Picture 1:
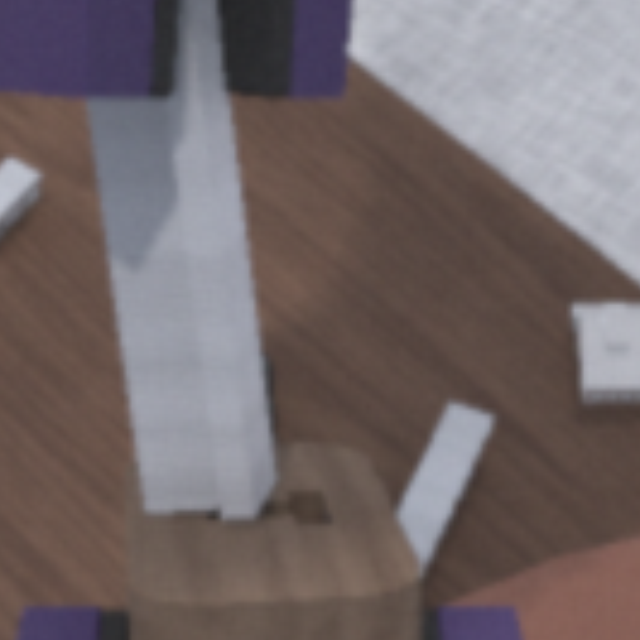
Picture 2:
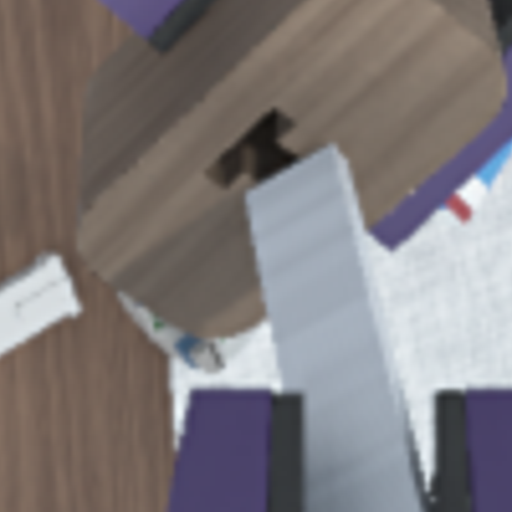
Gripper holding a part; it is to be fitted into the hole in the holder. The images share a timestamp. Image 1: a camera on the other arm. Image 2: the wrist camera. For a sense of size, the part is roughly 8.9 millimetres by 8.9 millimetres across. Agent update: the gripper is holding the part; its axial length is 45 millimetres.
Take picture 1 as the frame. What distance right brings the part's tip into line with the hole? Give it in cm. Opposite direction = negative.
0.45
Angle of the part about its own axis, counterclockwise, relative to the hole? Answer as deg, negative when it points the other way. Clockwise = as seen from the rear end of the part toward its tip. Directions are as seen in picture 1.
-14.9
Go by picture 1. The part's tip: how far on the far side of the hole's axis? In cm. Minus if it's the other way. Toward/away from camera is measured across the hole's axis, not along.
-0.03
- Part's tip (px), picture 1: (208, 500)
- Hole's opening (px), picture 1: (267, 508)
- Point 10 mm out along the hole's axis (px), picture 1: (263, 381)
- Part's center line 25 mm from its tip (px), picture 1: (164, 177)
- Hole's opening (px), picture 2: (276, 168)
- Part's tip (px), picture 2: (315, 201)
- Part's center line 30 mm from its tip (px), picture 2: (369, 442)
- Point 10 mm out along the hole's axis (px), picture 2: (281, 237)
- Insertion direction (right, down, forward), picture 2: [-0.09, -0.70, 0.71]
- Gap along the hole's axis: 0.09 cm
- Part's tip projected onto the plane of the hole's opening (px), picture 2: (314, 195)
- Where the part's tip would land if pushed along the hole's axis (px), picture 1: (208, 511)
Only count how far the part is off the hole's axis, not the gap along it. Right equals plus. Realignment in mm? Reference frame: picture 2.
-3.1 mm
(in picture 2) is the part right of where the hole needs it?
yes
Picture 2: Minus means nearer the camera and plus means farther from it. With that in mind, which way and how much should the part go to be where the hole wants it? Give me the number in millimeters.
-3.2 mm
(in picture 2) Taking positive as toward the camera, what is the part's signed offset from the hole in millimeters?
-3.2 mm
